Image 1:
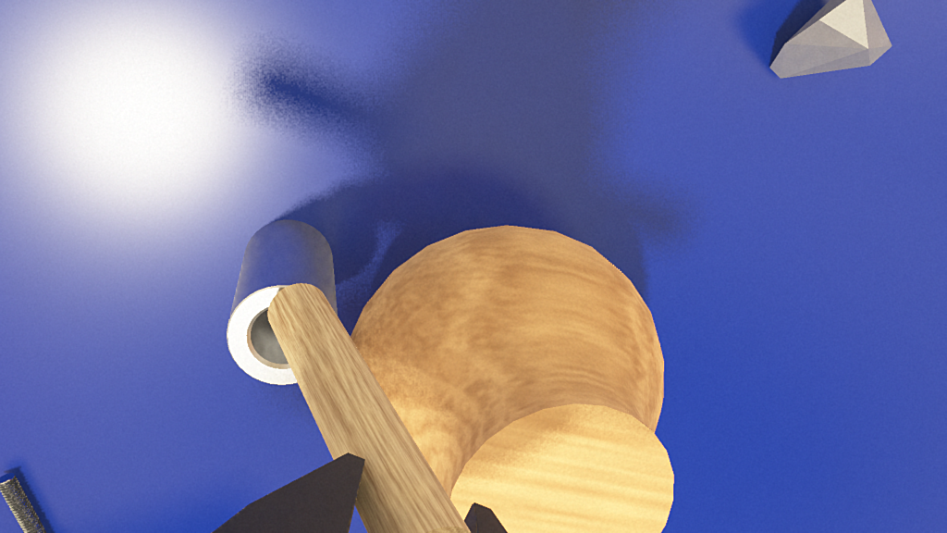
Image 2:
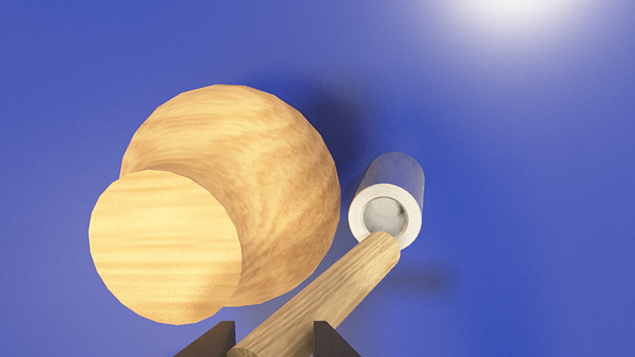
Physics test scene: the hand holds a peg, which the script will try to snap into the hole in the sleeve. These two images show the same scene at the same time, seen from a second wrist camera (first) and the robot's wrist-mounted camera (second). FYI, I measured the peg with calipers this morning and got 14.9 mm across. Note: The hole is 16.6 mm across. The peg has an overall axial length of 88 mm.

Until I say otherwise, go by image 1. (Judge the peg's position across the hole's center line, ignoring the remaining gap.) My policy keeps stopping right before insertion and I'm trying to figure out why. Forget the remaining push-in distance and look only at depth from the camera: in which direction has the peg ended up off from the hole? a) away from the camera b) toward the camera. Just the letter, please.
b
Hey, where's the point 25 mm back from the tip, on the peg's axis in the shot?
x=325, y=361
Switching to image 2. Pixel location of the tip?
x=381, y=250
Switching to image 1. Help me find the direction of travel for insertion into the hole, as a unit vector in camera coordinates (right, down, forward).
[-0.19, -0.34, 0.92]
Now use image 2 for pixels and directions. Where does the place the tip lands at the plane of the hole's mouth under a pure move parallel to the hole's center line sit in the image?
x=382, y=244
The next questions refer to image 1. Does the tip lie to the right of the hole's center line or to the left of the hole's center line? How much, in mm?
3.2 mm right
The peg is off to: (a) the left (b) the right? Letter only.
b
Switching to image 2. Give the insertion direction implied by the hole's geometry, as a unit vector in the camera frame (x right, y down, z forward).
[0.21, -0.25, 0.94]
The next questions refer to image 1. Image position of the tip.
x=297, y=310
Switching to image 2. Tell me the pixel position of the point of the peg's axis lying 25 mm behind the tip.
x=354, y=275
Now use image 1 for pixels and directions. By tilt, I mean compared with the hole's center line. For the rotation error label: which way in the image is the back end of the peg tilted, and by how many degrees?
Right, 15°
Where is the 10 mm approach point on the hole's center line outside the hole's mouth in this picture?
x=282, y=354
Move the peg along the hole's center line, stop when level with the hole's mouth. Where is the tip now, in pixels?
x=298, y=301
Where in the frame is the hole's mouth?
x=283, y=336
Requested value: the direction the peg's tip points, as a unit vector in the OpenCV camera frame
[-0.43, -0.42, 0.80]
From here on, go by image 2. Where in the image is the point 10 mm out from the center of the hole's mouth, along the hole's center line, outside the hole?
x=381, y=228
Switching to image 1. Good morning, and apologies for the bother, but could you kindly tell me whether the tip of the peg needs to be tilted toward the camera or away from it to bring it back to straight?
Away
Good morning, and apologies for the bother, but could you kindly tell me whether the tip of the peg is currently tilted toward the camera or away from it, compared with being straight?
Toward
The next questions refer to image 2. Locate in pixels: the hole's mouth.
x=384, y=219
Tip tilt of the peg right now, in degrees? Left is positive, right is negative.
-16°
